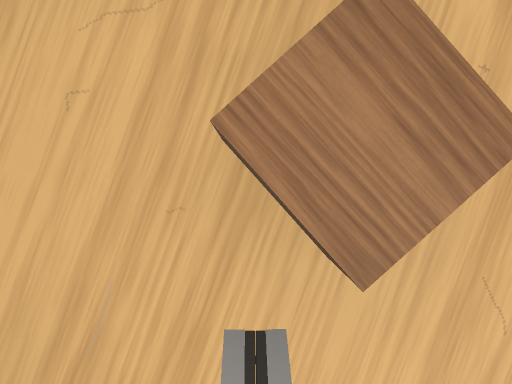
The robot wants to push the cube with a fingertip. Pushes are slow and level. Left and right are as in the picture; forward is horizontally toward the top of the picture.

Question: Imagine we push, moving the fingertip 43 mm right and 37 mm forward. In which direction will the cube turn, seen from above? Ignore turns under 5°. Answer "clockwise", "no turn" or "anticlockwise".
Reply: anticlockwise

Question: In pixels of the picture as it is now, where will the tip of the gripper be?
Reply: [424, 197]
